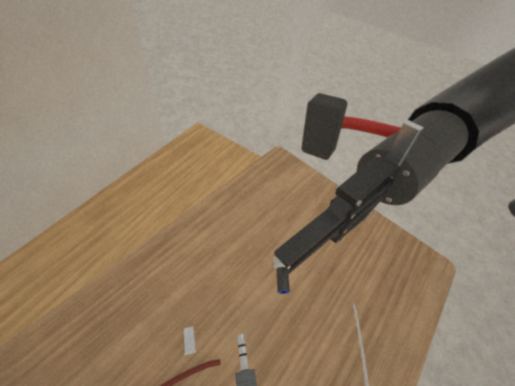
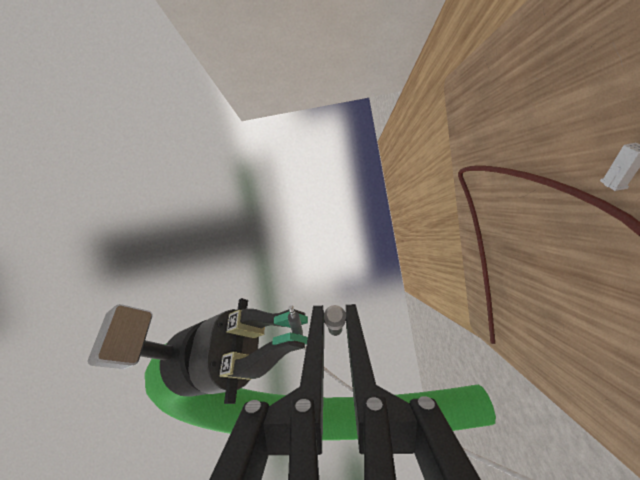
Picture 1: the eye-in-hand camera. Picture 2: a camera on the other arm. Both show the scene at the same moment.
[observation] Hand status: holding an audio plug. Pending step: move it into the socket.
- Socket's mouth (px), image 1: (283, 292)
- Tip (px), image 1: (240, 334)
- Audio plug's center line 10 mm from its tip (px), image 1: (243, 360)
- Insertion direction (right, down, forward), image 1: [0.00, -0.76, 0.65]
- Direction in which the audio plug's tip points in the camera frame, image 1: [-0.18, -0.75, 0.63]
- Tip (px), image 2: (290, 306)
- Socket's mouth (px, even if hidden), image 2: (335, 328)
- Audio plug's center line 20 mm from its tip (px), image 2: (294, 320)
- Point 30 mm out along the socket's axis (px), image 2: (335, 342)
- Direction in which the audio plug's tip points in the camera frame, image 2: [-0.06, -0.68, -0.73]
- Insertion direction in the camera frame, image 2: [-0.06, -0.54, -0.84]
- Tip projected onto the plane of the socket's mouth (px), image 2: (284, 290)
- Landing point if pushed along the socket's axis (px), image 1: (243, 273)
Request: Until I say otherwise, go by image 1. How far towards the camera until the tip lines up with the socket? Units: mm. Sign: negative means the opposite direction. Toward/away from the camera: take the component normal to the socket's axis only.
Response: -31
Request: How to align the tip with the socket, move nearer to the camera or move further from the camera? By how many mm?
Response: 31 mm further
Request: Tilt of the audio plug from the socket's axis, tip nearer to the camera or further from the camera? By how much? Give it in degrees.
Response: 1° nearer
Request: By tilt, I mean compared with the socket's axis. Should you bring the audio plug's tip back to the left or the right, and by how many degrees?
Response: The right, 10°
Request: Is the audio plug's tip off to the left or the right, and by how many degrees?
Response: The left, 10°
